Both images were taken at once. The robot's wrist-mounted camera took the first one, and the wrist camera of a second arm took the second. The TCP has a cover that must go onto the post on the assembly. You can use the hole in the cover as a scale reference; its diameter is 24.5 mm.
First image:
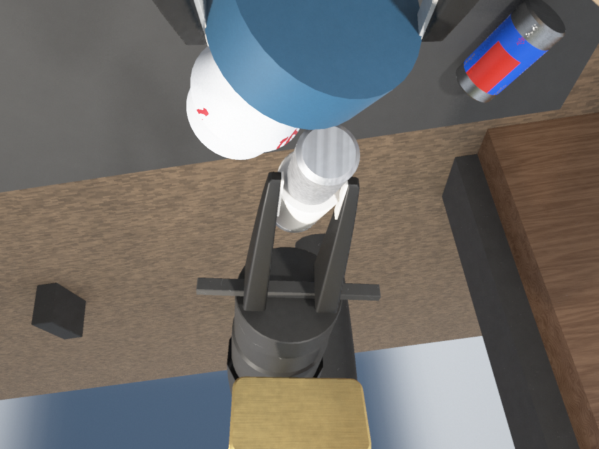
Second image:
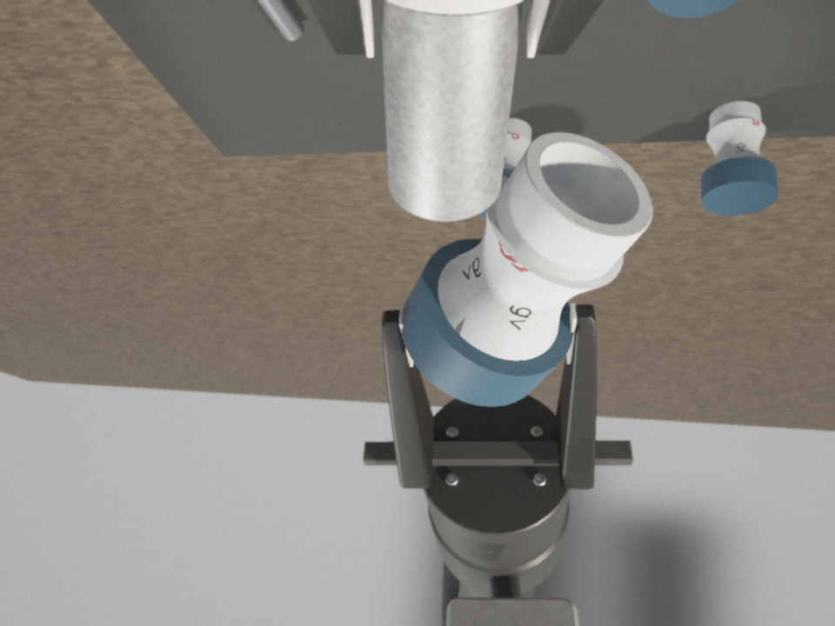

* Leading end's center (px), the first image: (234, 113)
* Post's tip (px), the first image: (329, 151)
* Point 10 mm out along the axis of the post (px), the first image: (334, 143)
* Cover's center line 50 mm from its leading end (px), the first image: (302, 32)
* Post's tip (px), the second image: (444, 190)
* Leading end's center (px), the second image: (590, 181)
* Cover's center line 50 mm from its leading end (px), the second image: (495, 308)
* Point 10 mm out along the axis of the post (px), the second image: (442, 226)
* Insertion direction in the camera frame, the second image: [0.00, -0.64, -0.77]
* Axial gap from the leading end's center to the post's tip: 5.3 mm
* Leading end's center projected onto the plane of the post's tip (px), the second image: (595, 162)
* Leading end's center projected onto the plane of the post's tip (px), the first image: (234, 118)

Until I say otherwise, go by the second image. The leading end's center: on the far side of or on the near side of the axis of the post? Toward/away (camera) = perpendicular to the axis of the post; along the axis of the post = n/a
Far side

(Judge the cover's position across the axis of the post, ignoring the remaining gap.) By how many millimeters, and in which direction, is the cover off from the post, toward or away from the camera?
15.1 mm away from the camera

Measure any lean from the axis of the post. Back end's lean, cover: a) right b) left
b

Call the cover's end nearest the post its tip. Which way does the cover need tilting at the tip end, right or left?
Left

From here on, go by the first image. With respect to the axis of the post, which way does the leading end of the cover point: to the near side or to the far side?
Near side
